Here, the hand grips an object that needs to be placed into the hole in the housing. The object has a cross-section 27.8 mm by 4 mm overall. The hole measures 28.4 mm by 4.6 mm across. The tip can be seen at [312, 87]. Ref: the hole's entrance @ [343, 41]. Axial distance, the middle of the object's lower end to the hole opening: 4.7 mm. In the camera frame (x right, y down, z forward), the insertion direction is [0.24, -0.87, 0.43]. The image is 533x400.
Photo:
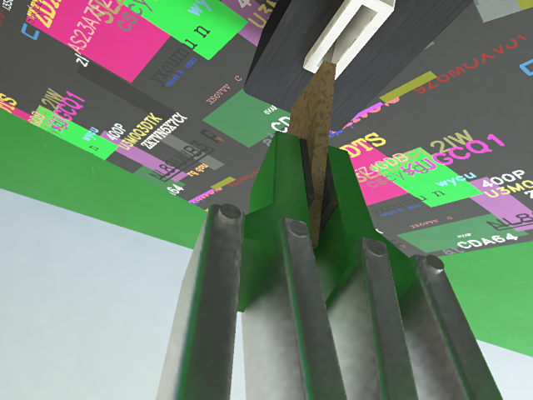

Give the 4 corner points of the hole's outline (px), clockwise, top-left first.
[361, 5], [376, 12], [328, 72], [315, 66]
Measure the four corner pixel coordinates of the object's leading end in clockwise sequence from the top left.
[324, 59], [336, 63], [302, 111], [291, 107]
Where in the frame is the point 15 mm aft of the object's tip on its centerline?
[307, 127]
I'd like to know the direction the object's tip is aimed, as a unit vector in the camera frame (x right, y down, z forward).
[0.14, -0.91, 0.40]
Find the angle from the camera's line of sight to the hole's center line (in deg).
45.7 deg
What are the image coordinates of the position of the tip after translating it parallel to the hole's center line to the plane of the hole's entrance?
[315, 76]
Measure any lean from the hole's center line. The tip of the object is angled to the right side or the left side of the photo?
It is angled to the left side.
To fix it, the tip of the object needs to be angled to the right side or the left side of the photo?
It needs to be angled to the right side.
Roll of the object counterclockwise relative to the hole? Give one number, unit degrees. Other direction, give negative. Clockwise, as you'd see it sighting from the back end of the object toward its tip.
2.3
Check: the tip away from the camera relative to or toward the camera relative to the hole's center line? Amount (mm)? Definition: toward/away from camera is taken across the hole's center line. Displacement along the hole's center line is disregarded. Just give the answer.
Away, 17.3 mm
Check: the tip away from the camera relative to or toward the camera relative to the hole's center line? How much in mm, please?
Away, 17.3 mm
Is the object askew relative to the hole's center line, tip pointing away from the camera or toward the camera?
Toward
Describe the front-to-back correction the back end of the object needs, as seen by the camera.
Leaning toward the camera
